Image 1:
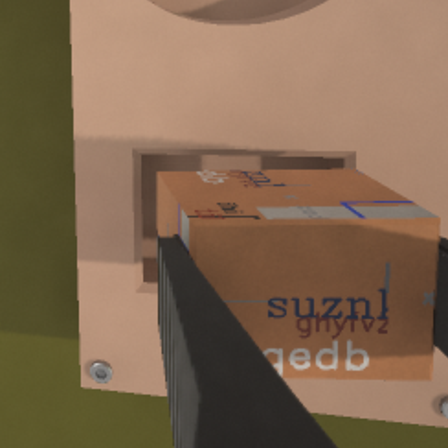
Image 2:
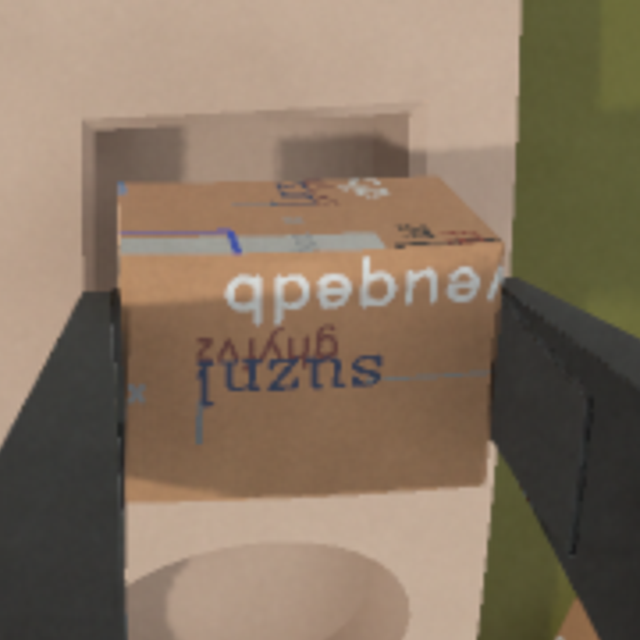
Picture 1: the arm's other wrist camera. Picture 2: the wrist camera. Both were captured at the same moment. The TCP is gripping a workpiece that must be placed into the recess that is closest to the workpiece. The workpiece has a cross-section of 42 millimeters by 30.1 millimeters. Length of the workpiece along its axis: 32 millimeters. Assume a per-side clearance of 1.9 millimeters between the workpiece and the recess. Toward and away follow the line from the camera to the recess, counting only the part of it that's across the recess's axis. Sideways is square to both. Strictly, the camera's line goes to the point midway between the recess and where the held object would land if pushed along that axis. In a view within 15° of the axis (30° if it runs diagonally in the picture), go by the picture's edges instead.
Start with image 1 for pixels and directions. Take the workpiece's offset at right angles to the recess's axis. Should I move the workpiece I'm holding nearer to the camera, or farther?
I should move it farther.
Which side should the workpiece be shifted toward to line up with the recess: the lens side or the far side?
the far side
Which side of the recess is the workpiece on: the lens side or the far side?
the lens side
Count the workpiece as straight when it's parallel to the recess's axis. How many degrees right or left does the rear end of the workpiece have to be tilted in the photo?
9° left.
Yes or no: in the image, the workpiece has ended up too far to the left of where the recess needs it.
No
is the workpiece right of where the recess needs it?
yes
